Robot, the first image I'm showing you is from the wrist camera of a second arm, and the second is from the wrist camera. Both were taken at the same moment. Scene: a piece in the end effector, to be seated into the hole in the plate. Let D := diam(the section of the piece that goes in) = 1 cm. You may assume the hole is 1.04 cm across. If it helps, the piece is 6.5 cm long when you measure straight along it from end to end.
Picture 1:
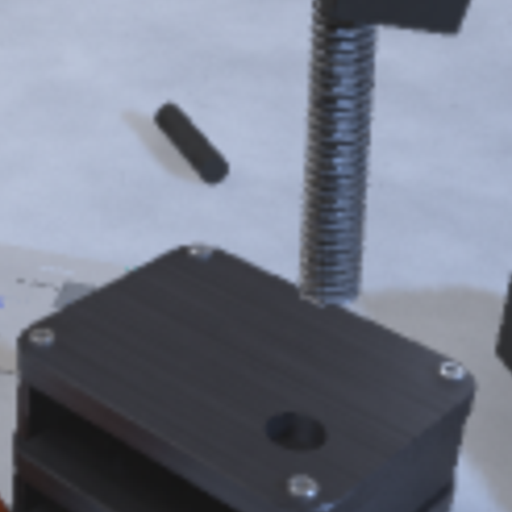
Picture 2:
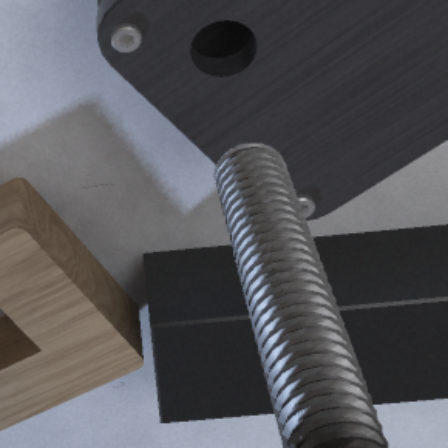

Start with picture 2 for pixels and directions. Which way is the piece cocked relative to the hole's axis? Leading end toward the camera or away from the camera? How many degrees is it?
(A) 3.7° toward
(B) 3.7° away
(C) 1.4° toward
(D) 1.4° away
B
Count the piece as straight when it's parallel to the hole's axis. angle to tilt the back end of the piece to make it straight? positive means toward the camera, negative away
-3.7°
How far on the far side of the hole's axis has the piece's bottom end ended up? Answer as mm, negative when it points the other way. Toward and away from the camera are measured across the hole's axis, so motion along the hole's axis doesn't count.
2.1
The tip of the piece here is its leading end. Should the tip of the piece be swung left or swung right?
It should be swung right.
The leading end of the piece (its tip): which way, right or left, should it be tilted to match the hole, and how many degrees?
Right, 2.3°
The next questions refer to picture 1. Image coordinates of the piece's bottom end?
[328, 292]
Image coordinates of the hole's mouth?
[295, 431]
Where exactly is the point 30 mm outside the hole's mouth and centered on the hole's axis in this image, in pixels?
[318, 277]
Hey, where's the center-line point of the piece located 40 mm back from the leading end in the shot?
[342, 59]
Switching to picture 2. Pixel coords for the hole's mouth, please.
[223, 49]
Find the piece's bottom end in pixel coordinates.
[249, 170]
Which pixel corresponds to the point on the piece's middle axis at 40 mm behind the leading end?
[318, 392]
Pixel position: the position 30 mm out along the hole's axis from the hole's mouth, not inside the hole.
[253, 171]
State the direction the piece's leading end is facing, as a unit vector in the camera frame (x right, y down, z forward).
[-0.04, -0.49, 0.87]
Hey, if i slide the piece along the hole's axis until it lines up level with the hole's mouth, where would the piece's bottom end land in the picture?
[223, 60]
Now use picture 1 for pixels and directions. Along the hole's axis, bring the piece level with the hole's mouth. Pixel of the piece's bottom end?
[308, 431]
